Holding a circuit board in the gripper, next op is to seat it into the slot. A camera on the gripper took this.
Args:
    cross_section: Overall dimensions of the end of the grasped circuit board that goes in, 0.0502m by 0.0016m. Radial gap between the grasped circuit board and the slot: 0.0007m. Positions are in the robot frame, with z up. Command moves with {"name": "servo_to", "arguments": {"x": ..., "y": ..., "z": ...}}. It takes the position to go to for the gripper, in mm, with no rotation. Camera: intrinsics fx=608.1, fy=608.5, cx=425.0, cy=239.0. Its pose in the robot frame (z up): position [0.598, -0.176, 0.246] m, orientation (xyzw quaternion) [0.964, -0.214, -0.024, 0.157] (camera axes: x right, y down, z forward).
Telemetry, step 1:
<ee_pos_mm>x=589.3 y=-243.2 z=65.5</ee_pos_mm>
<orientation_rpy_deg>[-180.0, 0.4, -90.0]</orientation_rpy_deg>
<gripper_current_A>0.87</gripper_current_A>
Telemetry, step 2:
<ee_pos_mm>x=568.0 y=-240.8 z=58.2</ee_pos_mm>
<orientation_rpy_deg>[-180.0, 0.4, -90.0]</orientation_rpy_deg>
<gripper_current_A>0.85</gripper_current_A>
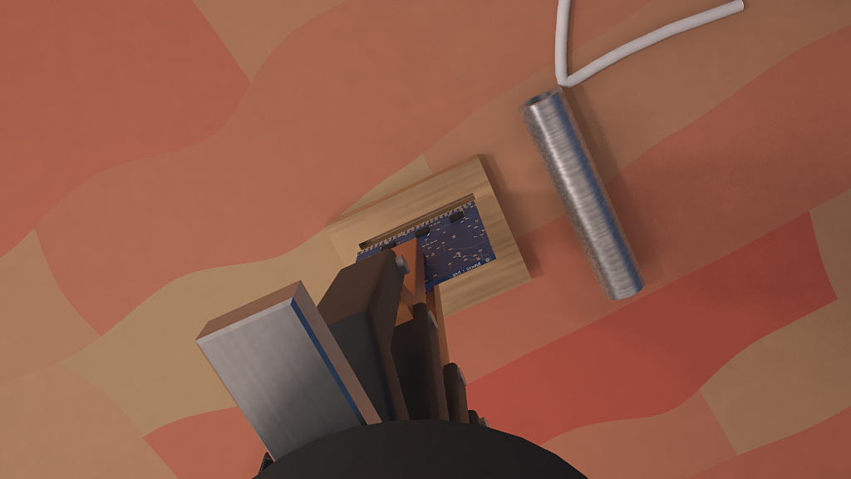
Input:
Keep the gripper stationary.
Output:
{"name": "servo_to", "arguments": {"x": 568.0, "y": -240.8, "z": 58.2}}

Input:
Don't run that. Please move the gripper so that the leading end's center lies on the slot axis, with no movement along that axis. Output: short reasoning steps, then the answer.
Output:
Now at x=568.0 y=-240.8 z=58.2
Move by x=0.0 y=-0.5 z=0.0
x: 568.0 + 0.0 = 568.0
y: -240.8 - 0.5 = -241.3
z: 58.2 + 0.0 = 58.2
Answer: {"name": "servo_to", "arguments": {"x": 568.0, "y": -241.3, "z": 58.2}}
